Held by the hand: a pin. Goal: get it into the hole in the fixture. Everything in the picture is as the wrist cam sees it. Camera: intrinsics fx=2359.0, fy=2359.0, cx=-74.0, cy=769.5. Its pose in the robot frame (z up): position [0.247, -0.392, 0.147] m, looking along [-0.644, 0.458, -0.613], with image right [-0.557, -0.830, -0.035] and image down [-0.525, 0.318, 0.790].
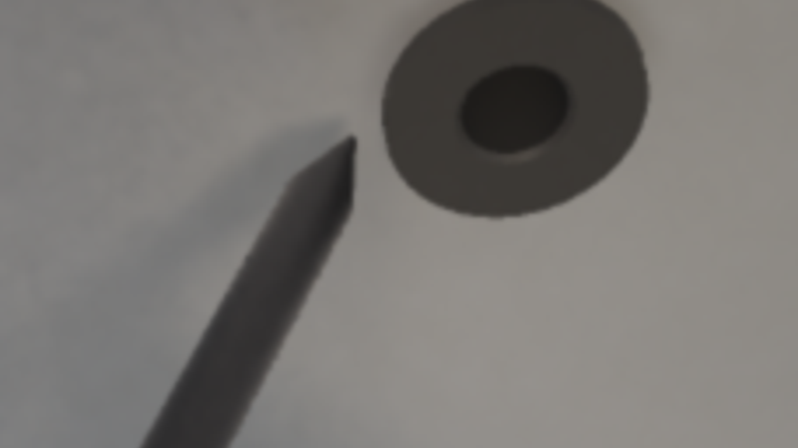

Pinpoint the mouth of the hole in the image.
(515, 115)
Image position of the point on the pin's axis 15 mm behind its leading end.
(262, 304)
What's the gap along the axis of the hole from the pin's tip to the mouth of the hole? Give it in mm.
3 mm
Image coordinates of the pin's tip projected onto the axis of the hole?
(521, 147)
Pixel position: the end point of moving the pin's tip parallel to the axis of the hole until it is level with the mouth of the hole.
(347, 107)
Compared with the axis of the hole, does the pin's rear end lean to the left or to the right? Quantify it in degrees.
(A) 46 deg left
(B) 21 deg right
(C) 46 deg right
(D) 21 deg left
D
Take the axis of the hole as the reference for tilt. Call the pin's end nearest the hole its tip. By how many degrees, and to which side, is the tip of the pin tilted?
21° to the right
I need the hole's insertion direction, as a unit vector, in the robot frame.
[0.00, 0.00, -1.00]
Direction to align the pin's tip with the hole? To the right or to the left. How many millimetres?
9 mm right
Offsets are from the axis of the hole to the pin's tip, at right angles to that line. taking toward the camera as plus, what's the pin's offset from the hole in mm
+3 mm
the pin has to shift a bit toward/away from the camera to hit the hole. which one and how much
away, 3 mm
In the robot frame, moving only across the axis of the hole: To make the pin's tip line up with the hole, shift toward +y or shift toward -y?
-y
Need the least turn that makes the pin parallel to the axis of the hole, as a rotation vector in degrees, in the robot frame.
[18, -13, 0]
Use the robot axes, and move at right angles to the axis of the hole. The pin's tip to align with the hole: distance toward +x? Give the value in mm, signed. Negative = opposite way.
-5
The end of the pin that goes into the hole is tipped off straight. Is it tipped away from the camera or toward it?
away
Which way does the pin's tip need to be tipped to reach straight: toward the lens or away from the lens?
Toward the lens, by 7°.
